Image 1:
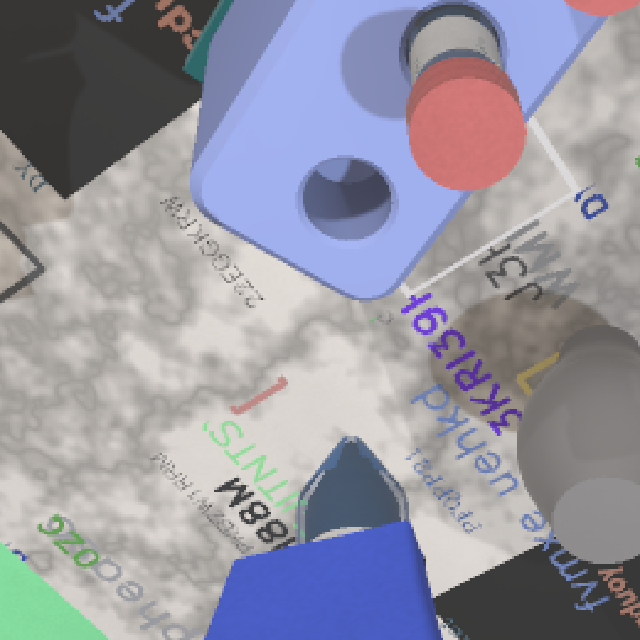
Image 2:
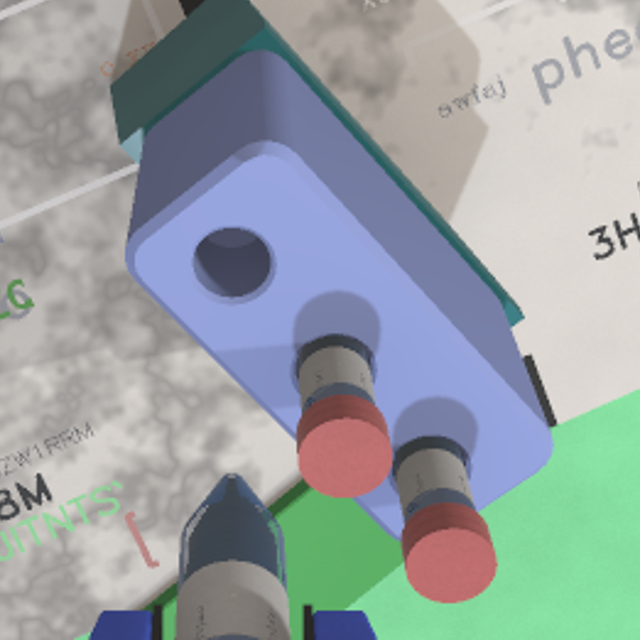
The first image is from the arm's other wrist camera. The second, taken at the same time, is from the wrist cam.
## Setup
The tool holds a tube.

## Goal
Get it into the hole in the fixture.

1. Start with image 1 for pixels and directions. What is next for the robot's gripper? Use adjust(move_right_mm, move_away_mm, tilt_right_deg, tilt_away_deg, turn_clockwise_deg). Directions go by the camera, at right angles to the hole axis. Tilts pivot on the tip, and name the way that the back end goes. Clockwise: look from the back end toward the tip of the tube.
adjust(0.4, 0.0, 0, 0, 0)
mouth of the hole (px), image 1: [347, 203]
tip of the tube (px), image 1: [351, 445]
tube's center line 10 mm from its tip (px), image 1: [352, 499]
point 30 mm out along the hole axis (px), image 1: [350, 312]
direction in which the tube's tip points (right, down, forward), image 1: [-0.11, -0.71, 0.70]
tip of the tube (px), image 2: [232, 483]
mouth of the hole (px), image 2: [231, 265]
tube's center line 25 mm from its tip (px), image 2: [232, 627]
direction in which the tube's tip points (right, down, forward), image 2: [0.00, -0.33, 0.94]
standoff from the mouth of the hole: 59 mm
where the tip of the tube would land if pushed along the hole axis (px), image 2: [232, 263]
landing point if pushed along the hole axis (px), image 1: [345, 204]

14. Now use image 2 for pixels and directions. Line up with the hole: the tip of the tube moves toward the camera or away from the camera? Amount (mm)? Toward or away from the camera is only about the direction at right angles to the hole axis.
0 mm
